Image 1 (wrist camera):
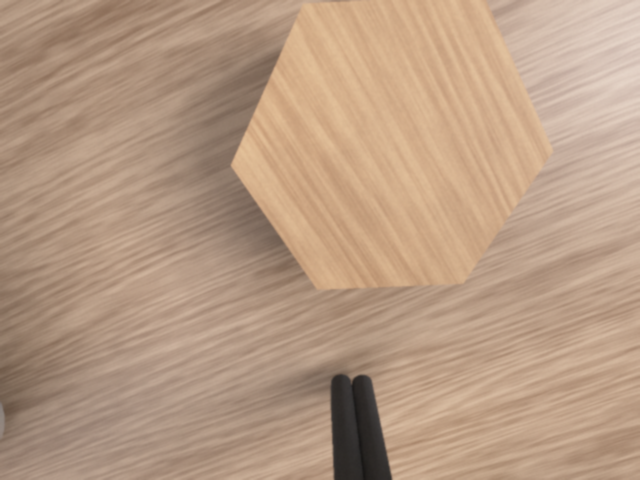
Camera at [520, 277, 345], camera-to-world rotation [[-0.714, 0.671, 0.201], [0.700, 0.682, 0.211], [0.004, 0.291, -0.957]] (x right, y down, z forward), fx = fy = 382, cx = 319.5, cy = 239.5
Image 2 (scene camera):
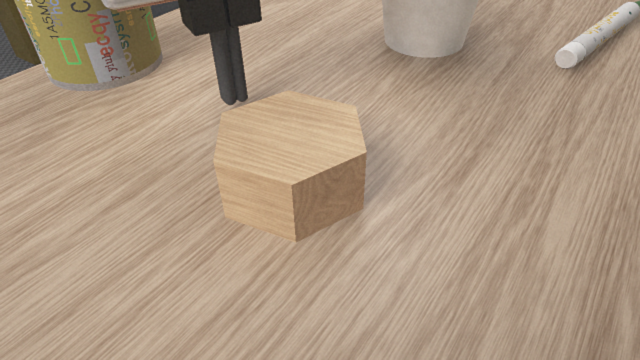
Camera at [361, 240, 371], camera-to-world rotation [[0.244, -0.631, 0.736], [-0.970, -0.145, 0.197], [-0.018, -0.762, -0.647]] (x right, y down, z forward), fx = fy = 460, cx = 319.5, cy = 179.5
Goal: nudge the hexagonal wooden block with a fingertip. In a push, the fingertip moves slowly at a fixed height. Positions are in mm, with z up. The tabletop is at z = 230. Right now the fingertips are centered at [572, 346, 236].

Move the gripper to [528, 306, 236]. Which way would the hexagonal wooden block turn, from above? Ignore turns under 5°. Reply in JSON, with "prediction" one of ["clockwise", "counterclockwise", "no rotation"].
{"prediction": "no rotation"}
